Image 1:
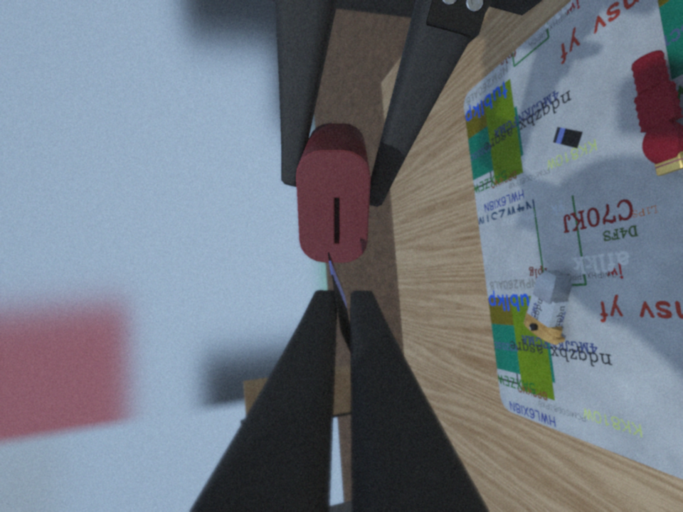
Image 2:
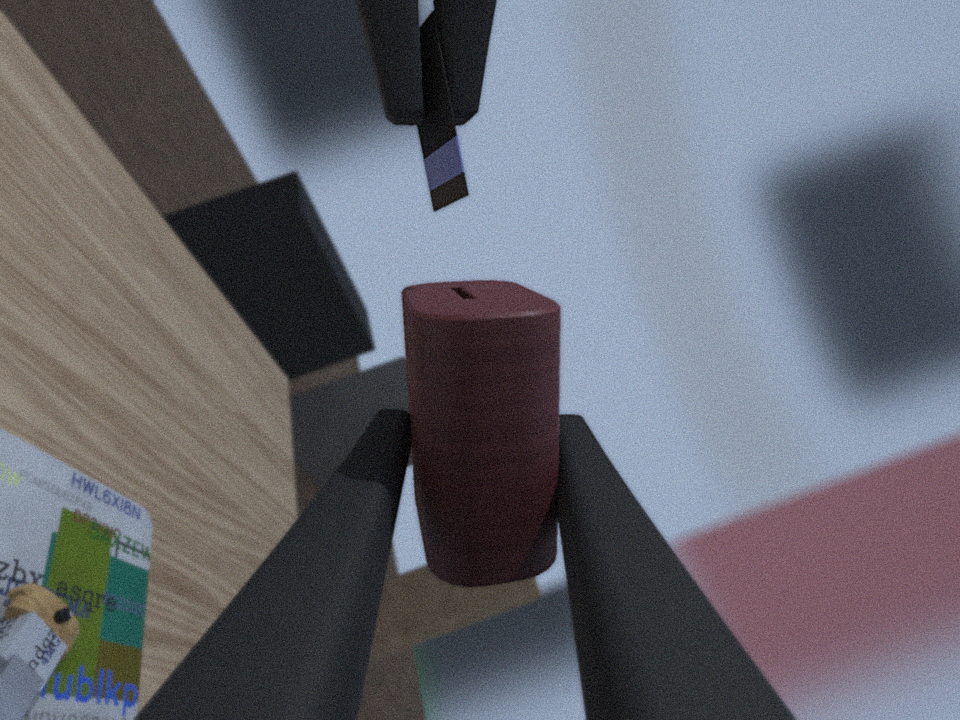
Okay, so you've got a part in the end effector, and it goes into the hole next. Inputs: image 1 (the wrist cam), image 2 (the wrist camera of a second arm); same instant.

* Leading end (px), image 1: [335, 270]
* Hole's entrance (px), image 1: [336, 221]
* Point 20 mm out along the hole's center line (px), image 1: [335, 251]
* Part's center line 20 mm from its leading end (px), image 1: [344, 319]
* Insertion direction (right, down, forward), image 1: [0.01, -0.48, 0.87]
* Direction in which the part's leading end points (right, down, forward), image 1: [-0.12, -0.60, 0.79]
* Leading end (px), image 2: [450, 204]
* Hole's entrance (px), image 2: [461, 291]
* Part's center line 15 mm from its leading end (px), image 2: [433, 120]
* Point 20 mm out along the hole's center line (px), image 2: [457, 172]
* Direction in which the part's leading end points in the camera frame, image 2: [0.19, 0.97, 0.15]
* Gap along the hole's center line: 15.0 mm
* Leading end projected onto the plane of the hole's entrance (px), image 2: [453, 284]
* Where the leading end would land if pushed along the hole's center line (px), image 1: [336, 247]
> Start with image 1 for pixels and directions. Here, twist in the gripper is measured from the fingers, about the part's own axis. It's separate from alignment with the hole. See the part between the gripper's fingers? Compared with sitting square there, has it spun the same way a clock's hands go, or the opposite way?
It has spun the opposite way to a clock's hands, by 16.9°.
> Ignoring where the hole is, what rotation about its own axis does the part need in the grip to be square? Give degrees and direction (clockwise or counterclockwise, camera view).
16.9° clockwise
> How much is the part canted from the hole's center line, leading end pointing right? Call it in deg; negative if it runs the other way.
-8.3
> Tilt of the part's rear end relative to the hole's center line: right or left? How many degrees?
8.3° right
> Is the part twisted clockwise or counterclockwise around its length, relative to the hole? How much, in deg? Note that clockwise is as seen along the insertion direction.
17.4° counterclockwise
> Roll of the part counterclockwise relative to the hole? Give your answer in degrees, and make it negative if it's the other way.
+17.4
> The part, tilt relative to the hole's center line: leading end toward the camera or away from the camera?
Toward
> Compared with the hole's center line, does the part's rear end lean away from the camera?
Yes
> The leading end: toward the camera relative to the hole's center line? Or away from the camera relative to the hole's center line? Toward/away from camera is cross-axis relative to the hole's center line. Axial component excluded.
Away
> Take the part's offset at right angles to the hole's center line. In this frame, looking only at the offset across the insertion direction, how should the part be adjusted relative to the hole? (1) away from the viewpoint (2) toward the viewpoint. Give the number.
2
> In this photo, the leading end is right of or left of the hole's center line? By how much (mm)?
0.5 mm right
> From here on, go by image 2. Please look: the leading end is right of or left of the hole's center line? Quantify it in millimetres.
1.5 mm left
